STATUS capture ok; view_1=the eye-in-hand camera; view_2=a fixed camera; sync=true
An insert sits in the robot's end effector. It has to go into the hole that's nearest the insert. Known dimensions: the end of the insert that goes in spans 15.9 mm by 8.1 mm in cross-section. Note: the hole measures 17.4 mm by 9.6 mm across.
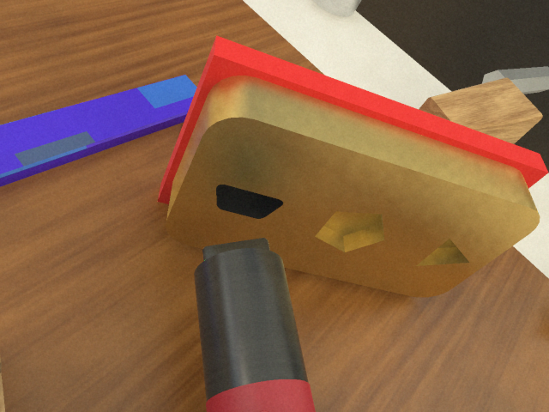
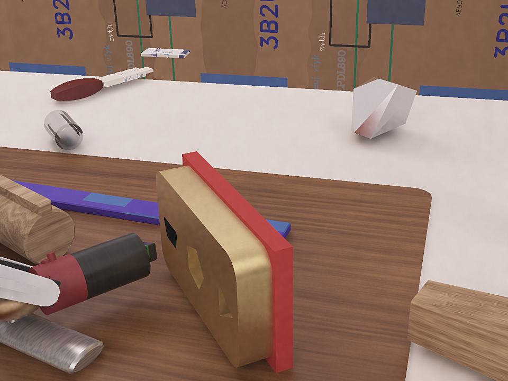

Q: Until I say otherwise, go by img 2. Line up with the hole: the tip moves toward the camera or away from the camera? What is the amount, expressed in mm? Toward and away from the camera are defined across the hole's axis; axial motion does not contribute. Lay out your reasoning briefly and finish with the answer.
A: Img 2: tip at (150, 250), hole at (170, 233)
Img 1: tip at (235, 249), hole at (245, 203)
Let g be the gap along the axis, d the offset away from img 2's camera, and s the offset downward in img 2
s ≈ 5.1 mm
In img 2 it looks 10.6 mm out along the axis: 0.97 g + 0.25 d = 10.6
In img 1 it looks -1.9 mm across the axis (right is positive): -0.98 d + 0.21 s = -1.9
Solving: g = 10.1 mm, d = 3.0 mm
Answer: 3.0 mm toward
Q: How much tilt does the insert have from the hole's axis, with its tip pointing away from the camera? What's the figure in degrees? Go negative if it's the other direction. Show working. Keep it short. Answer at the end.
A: If it were straight, the insert would be seen about 77° from end-on
It's seen about 68° from end-on
Its rear end leans 77 - 68 = 9° toward the camera, so its tip points away from the camera
Answer: 9
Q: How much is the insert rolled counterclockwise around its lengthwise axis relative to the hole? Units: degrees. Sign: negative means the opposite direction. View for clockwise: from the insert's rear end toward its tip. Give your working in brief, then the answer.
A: Across its tip, its midline runs from (147, 242) to (152, 258)
Matched to the hole, that would run from (149, 243) to (150, 257)
So it's rolled about 23° counterclockwise
Answer: 23
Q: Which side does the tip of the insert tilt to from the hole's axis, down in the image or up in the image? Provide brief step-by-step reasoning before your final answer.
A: Tip at (150, 250)
50 mm back along its center line: (42, 290)
If it were straight, that would be at (35, 278)
The difference has a component of 12.3 px down in the image
At about 2.42 px/mm, that's 12.3 / 2.42 = 5.1 mm
Its rear end leans asin(5.1 / 50) = 6° that way, so its tip points up in the image
Answer: Up
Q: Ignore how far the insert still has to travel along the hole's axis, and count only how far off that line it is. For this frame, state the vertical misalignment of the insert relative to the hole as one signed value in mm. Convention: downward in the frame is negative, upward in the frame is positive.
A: -5.1 mm
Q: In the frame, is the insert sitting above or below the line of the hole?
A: Below
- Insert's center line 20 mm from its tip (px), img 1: (247, 327)
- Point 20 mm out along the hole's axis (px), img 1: (242, 272)
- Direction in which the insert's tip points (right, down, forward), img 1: [-0.18, -0.81, 0.55]
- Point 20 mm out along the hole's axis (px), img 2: (127, 244)
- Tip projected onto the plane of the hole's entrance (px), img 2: (171, 245)
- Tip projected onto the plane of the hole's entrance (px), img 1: (237, 216)
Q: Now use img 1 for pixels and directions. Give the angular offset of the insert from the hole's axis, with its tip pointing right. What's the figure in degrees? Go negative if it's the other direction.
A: -11
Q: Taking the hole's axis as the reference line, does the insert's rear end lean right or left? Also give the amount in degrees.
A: 11° right
